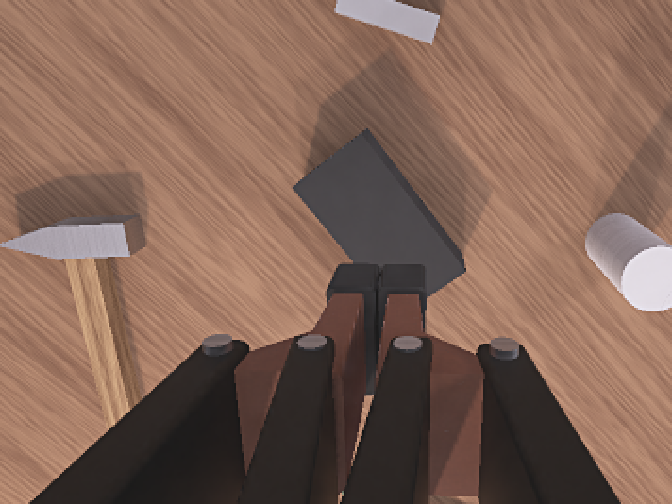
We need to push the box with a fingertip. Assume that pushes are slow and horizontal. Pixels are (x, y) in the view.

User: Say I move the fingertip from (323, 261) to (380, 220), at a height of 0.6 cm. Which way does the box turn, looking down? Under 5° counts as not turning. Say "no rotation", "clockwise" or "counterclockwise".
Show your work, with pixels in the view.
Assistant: In the view, it goes mostly right.
The center of mass is at (382, 222). Projected to the push's height, it's at (384, 218).
The push's line passes through the center of mass.
Pushing right, through the center of mass, slides it with almost no turn.
Answer: no rotation
